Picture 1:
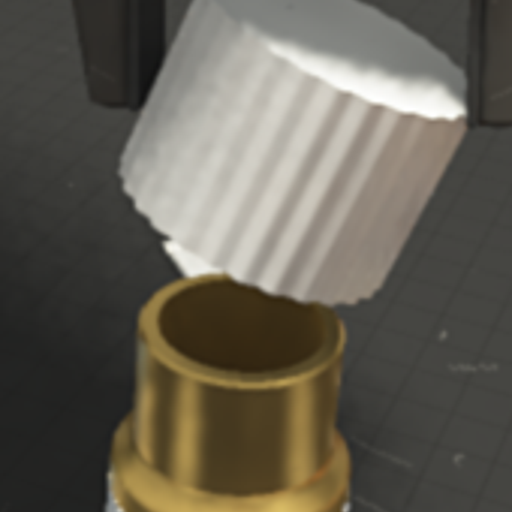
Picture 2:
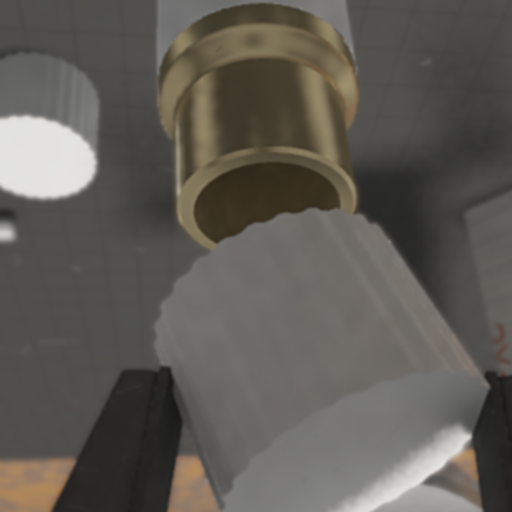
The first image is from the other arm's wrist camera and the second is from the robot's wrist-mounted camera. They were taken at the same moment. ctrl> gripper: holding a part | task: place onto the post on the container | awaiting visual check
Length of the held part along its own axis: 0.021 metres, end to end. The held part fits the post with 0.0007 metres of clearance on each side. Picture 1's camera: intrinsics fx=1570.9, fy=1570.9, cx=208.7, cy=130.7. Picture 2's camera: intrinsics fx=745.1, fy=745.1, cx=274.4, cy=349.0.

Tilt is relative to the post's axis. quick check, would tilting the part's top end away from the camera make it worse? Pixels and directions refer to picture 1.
yes

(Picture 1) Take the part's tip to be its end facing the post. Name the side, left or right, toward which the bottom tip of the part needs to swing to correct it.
right

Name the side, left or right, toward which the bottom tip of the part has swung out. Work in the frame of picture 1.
left
